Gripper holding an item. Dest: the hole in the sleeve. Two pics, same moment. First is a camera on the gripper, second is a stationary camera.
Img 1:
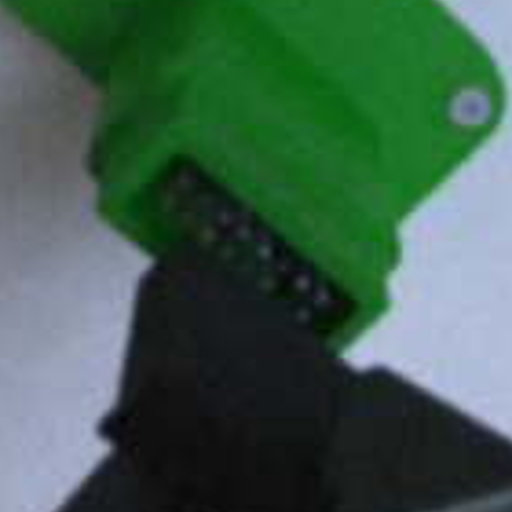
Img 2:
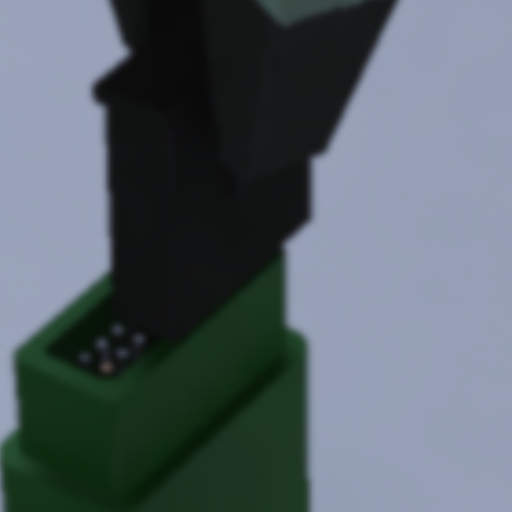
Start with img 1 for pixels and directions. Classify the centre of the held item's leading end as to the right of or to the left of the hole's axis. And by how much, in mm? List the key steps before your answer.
Leading end at (252, 329), hole at (245, 258)
Gap along the axis ≈ 2.9 mm
Pushed straight in, it lands at (252, 315)
Its miss has a component of 8.4 px right
Scale that way ≈ 10.45 px/mm
Offset = 8.4 / 10.45 = 0.8 mm
Answer: Right, 0.8 mm

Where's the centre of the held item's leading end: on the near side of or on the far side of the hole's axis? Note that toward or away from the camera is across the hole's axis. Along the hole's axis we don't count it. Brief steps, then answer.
Img 1: leading end at (252, 329), hole at (245, 258)
Img 2: leading end at (213, 267), hole at (151, 301)
Let g be the gap along the axis, d the offset away from img 1's camera, and s the offset to the right in img 1
s ≈ 0.8 mm
In img 1 it looks 6.7 mm out along the axis: 0.42 g + 0.91 d - 0.01 s = 6.7
In img 2 it looks 3.0 mm out along the axis: 0.78 g + 0.04 d + 0.63 s = 3.0
Solving: g = 2.9 mm, d = 6.0 mm
Answer: Far side

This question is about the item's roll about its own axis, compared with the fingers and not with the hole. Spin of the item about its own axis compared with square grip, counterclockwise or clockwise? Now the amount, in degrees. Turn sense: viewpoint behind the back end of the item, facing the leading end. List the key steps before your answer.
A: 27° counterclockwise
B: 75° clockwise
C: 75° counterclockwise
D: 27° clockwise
Across its leading end, its midline runs from (159, 254) to (339, 399)
Square in the fingers, that would run from (208, 224) to (292, 425)
So it's rolled about 27° counterclockwise
Answer: A

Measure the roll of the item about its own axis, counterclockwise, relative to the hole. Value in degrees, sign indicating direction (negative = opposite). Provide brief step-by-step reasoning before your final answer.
Across its leading end, its midline runs from (159, 254) to (339, 399)
Matched to the hole, that would run from (160, 254) to (338, 400)
So it's rolled about 0°
Answer: 0

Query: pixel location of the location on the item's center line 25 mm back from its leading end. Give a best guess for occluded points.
(247, 478)

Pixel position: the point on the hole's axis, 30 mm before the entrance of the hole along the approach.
(240, 425)

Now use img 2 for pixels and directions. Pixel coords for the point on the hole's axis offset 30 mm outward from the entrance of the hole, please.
(140, 38)

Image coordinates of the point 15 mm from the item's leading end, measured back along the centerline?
(211, 138)

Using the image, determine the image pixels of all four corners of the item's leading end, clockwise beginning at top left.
(108, 316), (251, 191), (316, 219), (174, 346)

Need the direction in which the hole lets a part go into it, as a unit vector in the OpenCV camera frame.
[-0.01, 0.75, 0.66]

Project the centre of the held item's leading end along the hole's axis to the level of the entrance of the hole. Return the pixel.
(214, 291)

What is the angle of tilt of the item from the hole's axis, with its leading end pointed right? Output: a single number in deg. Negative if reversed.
-1
